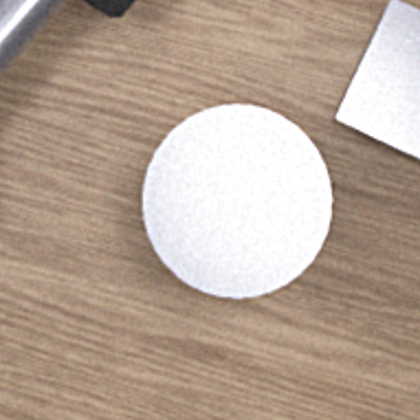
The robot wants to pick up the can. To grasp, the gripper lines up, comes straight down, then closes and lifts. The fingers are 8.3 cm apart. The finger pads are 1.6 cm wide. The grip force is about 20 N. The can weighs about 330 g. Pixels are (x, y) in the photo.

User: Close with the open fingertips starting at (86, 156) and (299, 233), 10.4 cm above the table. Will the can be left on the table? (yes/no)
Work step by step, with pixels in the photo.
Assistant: Way in: a finger hits the can at (323, 221).
Answer: yes
